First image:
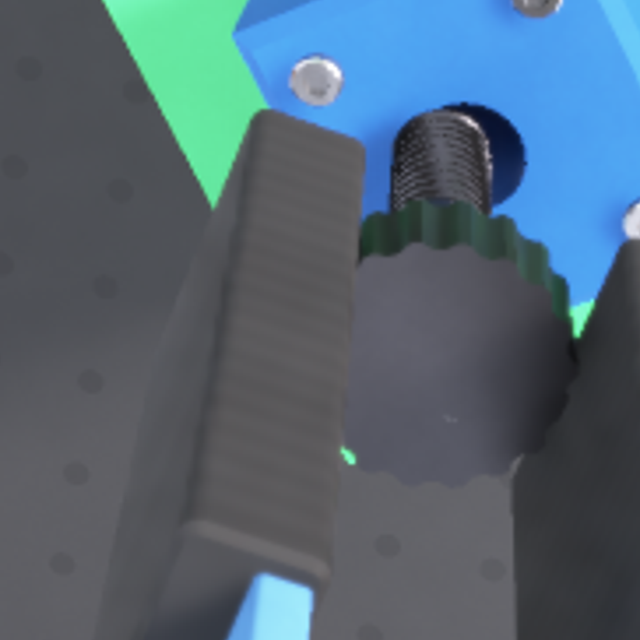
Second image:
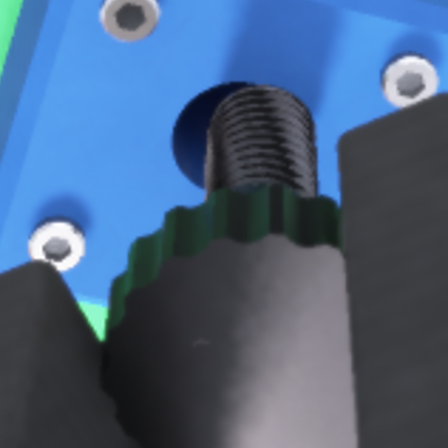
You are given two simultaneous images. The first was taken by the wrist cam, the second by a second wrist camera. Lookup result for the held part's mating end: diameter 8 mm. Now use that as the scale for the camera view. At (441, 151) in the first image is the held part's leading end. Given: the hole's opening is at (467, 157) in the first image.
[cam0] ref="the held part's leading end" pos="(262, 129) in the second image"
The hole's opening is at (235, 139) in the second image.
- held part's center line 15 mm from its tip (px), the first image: (438, 256)
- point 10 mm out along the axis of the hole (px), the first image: (453, 220)
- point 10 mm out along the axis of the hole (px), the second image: (248, 207)
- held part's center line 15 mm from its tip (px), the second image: (261, 244)
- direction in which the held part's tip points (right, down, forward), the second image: [-0.01, -0.35, 0.94]
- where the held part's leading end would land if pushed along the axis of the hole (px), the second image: (261, 125)
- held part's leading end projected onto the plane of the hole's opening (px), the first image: (441, 147)

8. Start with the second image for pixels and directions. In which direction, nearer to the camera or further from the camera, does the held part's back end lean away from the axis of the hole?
further

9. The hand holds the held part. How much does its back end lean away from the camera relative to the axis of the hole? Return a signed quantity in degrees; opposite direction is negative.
2

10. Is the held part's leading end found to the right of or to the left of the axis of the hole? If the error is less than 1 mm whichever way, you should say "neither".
right

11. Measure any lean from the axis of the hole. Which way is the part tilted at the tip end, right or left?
Right

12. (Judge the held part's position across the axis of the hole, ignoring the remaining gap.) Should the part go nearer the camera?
No

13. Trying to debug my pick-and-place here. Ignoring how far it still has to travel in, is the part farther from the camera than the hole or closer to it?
Closer
